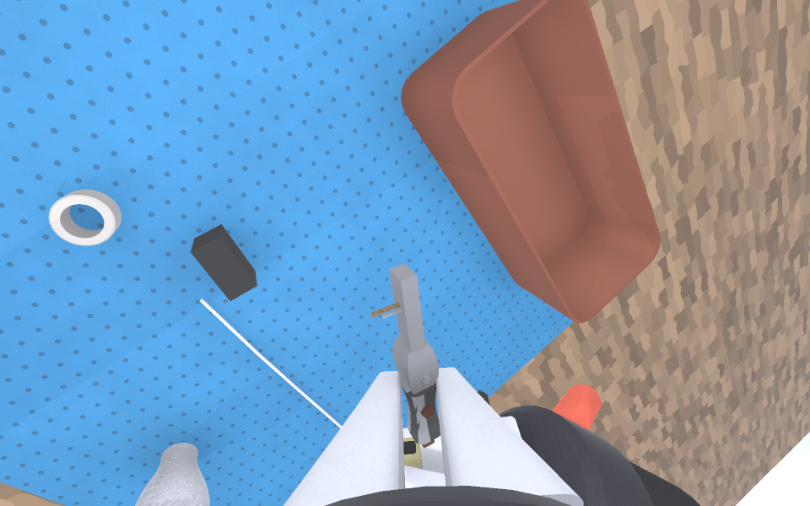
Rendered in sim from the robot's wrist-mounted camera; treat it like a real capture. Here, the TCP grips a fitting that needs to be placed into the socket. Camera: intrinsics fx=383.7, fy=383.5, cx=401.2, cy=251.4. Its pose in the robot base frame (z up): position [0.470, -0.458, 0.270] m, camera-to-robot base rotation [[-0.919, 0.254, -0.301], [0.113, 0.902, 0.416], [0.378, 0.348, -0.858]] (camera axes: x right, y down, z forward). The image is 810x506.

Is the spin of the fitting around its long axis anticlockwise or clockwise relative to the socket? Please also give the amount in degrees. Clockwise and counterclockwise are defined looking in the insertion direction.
25.2° anticlockwise

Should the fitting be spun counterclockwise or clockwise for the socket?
Clockwise

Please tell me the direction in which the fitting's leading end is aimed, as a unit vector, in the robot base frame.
[-0.04, 1.00, -0.08]

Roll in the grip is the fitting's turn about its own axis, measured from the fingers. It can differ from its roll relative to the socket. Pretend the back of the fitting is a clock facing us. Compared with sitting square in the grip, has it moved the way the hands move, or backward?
It has moved backward, 25.3°.

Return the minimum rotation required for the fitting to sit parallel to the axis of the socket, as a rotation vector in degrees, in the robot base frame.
[0, 0, -2]

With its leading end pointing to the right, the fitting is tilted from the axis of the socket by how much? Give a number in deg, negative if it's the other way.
2.2

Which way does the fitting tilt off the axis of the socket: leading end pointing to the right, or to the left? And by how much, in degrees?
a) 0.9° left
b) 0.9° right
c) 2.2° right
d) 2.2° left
c

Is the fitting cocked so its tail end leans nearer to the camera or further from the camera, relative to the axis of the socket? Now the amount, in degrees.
0.8° nearer

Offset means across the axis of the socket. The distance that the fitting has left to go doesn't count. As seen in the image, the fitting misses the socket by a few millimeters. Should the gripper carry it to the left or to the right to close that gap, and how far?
To the left, 6.2 mm

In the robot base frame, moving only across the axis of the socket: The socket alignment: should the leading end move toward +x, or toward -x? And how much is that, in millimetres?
5.8 mm +x
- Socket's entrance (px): (408, 447)
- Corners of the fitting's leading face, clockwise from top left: (418, 439), (428, 433), (434, 442), (424, 448)
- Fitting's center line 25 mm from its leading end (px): (419, 390)
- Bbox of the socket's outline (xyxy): [401, 440, 416, 454]
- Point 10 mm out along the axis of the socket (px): (406, 428)
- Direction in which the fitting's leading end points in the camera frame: [0.12, 0.86, 0.50]
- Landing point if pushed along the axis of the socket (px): (426, 446)
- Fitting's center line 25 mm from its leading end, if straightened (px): (422, 389)
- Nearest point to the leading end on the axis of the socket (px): (408, 442)
